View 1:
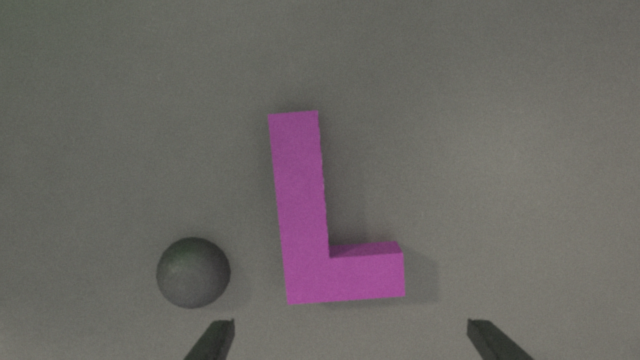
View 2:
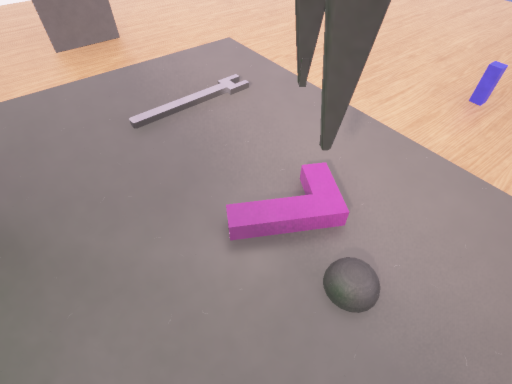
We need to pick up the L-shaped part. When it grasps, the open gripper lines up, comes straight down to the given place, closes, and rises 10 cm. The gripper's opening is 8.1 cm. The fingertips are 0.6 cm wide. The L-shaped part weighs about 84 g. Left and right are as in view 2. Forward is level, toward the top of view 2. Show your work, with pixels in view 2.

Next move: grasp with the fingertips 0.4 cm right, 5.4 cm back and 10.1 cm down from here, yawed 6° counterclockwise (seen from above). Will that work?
Open fingertips: (296, 207) and (322, 281)
Their height above the table: 1.1 cm
Way in: a finger hits the L-shaped part at (294, 201).
Answer: No
